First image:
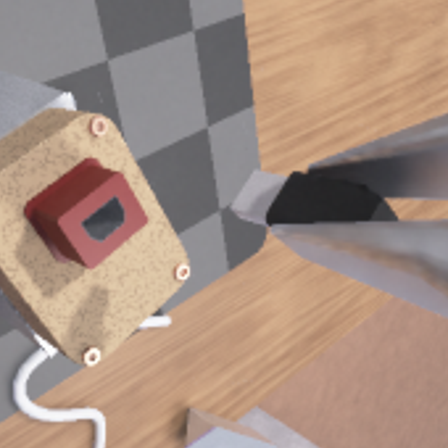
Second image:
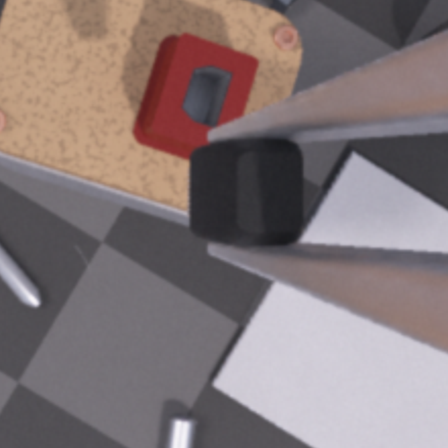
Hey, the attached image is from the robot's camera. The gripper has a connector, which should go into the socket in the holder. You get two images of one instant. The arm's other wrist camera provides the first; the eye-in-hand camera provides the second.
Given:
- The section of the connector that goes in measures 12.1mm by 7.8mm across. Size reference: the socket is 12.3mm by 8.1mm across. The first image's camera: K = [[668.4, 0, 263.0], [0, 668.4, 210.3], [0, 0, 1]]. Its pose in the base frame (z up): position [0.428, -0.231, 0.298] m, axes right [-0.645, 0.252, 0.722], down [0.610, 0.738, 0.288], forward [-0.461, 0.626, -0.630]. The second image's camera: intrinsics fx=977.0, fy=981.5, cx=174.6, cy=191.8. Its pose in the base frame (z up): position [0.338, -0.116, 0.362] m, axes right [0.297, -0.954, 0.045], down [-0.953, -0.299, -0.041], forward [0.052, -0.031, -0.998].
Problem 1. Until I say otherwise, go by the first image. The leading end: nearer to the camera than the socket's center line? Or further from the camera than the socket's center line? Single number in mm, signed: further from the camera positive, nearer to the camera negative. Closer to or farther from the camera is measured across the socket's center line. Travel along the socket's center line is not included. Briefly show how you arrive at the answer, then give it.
The first image: leading end at [250, 197], socket at [105, 220]
The second image: leading end at [208, 192], socket at [206, 94]
Let g be the gap along the axis, d the offset away from the first image's camera, and s the offset downward in the first image
s ≈ -17.6 mm
In the first image it looks 31.4 mm out along the axis: 0.54 g + 0.84 d + 0.07 s = 31.4
In the second image it looks -7.1 mm out along the axis: 0.23 g - 0.97 d + 0.1 s = -7.1
Solving: g = 37.9 mm, d = 14.5 mm
Answer: 14.5
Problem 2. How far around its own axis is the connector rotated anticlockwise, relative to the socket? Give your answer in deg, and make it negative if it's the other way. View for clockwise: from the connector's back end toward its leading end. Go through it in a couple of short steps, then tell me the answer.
Across its leading end, its midline runs from [237, 216] to [262, 178]
Matched to the socket, that would run from [234, 211] to [265, 183]
So it's rolled about 18° anticlockwise
Answer: 18
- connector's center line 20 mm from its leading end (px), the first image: [306, 211]
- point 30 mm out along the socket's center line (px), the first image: [167, 244]
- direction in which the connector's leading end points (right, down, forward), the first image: [-0.68, -0.18, 0.71]
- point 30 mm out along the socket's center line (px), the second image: [238, 79]
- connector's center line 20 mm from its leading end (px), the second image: [234, 192]
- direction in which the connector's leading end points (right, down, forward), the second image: [-0.17, 0.00, 0.98]
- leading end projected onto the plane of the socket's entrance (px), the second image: [172, 192]
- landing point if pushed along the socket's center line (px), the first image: [164, 175]
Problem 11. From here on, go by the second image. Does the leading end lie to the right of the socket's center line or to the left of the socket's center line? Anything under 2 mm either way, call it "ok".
left
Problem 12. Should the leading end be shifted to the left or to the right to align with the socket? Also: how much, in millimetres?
7.5 mm right
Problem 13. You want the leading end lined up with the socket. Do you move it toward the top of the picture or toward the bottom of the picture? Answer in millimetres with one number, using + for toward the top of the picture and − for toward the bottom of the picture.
21.5
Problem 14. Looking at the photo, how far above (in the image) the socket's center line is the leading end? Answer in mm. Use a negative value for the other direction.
-21.5
